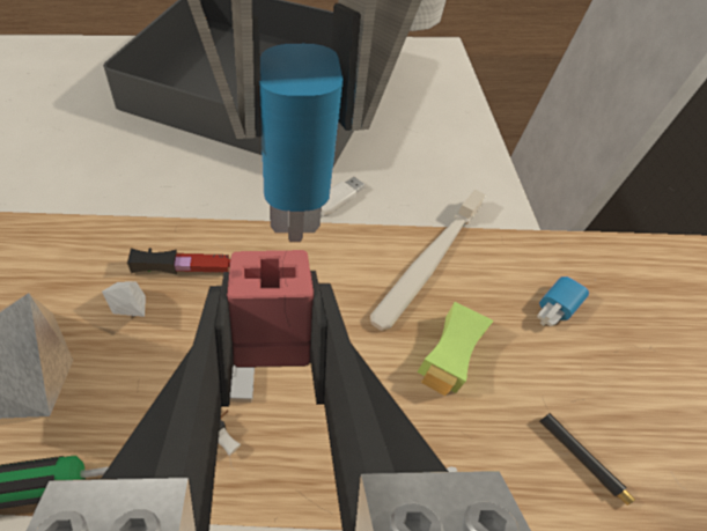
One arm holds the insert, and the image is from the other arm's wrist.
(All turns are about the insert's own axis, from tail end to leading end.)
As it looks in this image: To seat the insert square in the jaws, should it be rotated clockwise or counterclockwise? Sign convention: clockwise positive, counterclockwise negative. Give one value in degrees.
-9
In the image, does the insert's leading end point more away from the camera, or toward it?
away
